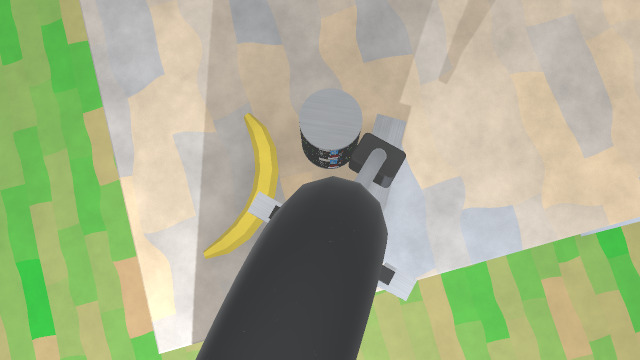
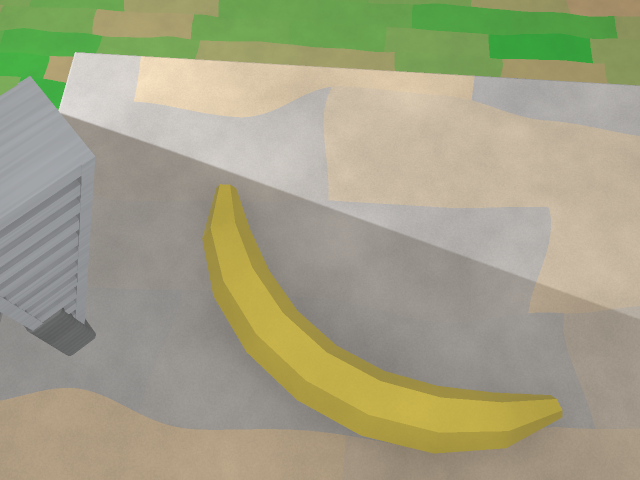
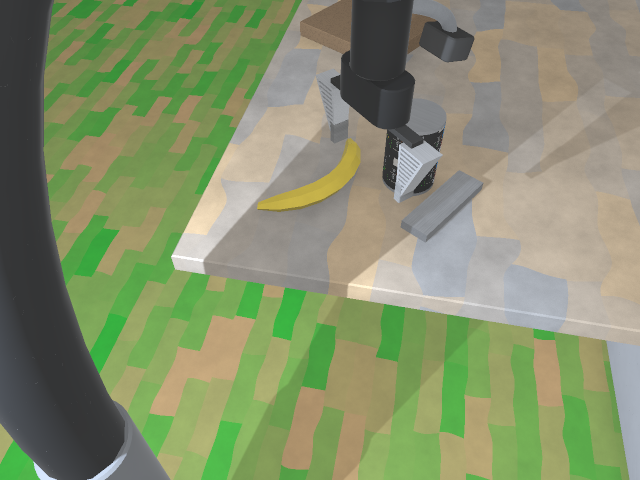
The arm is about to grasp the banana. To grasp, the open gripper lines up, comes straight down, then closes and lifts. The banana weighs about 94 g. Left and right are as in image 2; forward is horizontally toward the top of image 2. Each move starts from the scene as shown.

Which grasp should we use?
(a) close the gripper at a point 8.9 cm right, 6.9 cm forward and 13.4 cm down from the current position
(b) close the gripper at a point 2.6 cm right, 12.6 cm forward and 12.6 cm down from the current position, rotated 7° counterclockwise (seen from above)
(a)

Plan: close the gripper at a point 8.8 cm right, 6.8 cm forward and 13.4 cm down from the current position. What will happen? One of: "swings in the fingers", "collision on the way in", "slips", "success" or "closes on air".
success

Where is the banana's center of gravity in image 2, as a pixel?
(333, 350)

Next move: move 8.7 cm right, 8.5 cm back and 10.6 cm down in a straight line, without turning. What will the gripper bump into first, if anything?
The can
